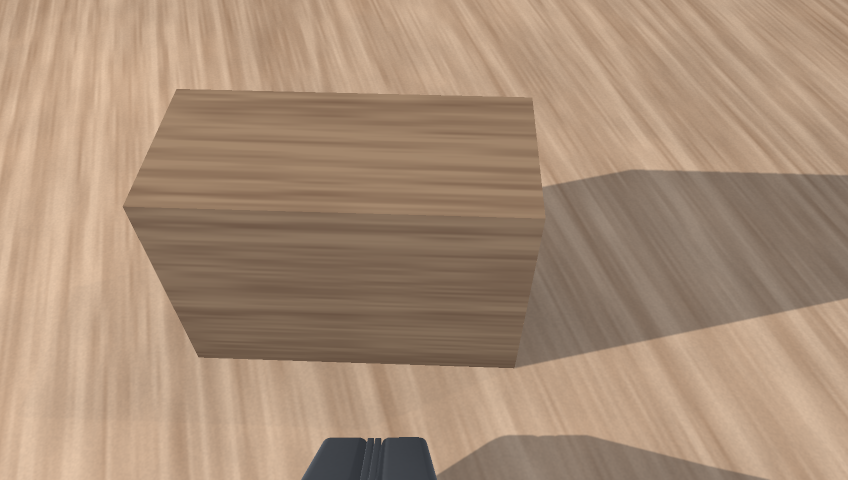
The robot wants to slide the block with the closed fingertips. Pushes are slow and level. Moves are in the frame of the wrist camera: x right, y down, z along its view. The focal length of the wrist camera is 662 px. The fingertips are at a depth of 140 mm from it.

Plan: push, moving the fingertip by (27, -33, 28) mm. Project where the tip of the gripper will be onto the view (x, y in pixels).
(489, 299)

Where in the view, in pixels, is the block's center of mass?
(354, 236)

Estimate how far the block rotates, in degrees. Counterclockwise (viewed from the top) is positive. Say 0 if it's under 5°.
21
